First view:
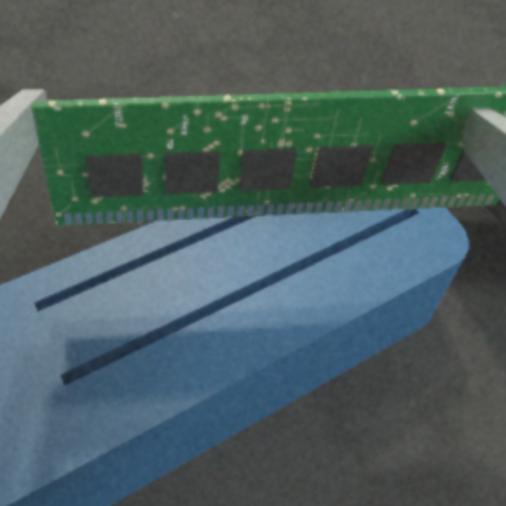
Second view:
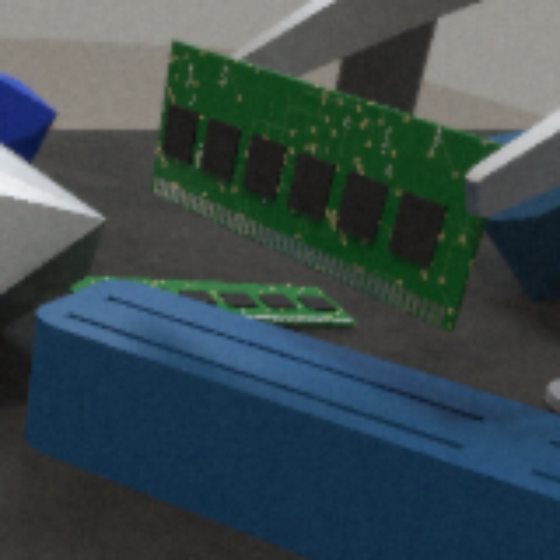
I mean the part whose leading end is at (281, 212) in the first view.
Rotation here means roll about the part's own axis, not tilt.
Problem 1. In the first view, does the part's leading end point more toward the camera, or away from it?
away
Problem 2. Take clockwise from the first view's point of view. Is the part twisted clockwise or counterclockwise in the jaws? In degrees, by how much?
6° counterclockwise
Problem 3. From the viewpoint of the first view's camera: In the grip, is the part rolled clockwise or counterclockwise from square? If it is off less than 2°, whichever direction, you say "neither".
counterclockwise
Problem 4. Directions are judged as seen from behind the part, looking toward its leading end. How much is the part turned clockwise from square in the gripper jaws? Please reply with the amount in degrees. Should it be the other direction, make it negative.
-6
